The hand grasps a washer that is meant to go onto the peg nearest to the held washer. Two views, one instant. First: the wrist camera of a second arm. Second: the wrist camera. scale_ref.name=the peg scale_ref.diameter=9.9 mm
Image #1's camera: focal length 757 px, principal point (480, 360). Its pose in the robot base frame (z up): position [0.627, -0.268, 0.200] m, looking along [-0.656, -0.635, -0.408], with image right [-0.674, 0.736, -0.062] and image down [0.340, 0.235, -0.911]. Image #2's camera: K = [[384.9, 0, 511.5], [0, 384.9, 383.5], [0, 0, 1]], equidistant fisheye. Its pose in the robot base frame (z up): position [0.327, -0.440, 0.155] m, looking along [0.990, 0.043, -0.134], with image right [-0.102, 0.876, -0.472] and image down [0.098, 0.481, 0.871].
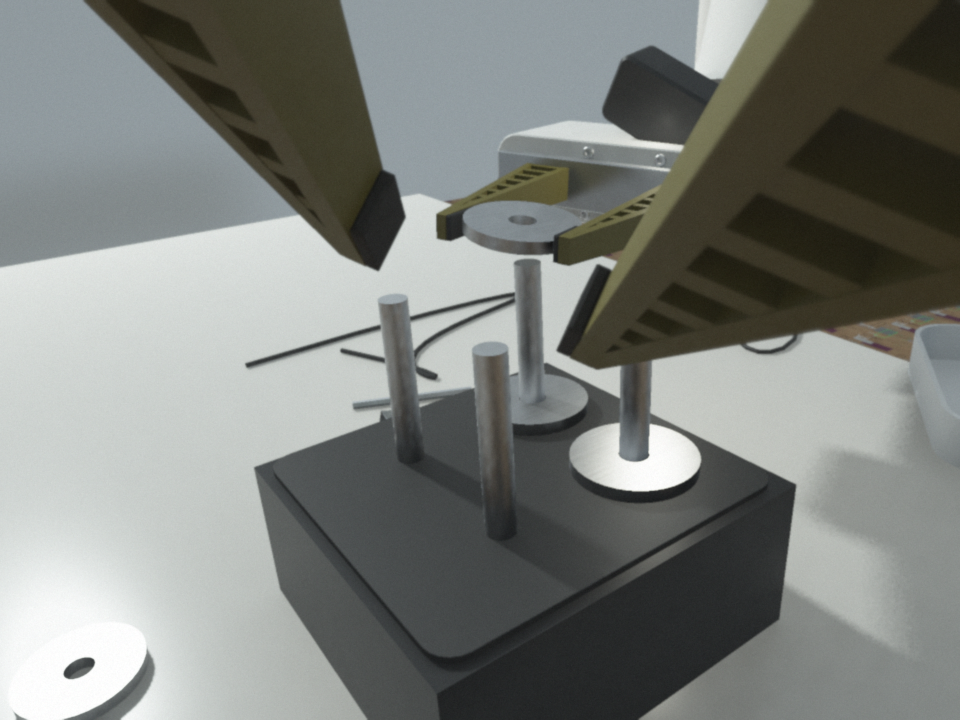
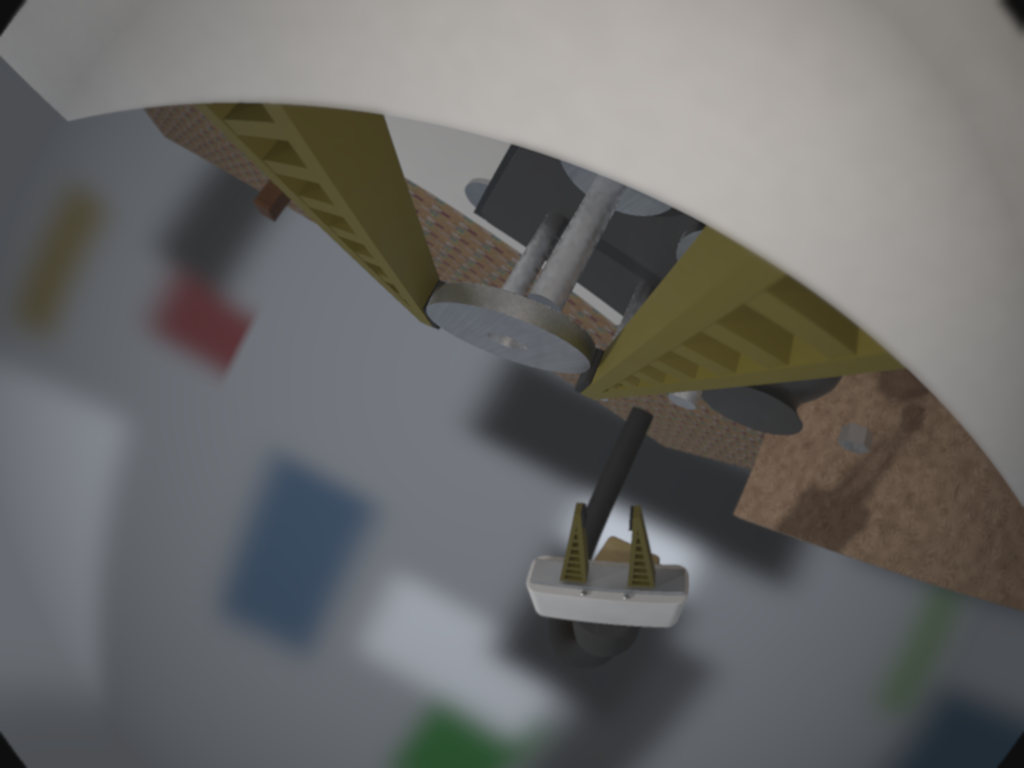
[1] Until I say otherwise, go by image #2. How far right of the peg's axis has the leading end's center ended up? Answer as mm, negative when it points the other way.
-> -4.4

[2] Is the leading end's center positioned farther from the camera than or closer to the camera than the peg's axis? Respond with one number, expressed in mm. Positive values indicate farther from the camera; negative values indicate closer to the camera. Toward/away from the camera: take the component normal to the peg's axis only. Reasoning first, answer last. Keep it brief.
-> Image #2: leading end at (513, 323), peg at (544, 304)
Image #1: leading end at (521, 233), peg at (527, 262)
Let g be the gap along the axis, d the offset away from image #2's camera, and s the offset to the right in image #2
s ≈ -4.4 mm
In image #2 it looks 8.0 mm out along the axis: 0.94 g + 0.35 d + 0.01 s = 8.0
In image #1 it looks -1.7 mm across the axis (right is positive): -0.65 d + 0.76 s = -1.7
Solving: g = 9.5 mm, d = -2.5 mm
So: -2.5

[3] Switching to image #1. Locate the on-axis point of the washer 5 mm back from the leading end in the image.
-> (522, 220)

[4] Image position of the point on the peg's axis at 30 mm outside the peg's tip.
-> (524, 178)

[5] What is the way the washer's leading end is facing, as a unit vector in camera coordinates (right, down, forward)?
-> [-0.06, 0.87, 0.50]

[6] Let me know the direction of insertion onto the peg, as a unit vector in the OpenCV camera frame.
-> [0.06, 0.91, 0.41]

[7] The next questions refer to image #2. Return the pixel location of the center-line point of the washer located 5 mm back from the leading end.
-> (507, 341)

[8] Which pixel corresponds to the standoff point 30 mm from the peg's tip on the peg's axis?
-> (489, 403)

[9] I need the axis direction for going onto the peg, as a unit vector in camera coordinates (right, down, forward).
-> [0.47, -0.87, 0.13]

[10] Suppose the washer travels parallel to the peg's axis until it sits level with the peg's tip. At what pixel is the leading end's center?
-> (531, 292)

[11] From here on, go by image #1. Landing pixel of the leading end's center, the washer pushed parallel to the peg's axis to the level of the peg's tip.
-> (522, 258)

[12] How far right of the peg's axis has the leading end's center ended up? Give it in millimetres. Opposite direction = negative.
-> -1.7

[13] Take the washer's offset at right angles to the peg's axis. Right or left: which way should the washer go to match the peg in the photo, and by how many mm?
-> Right, 1.7 mm
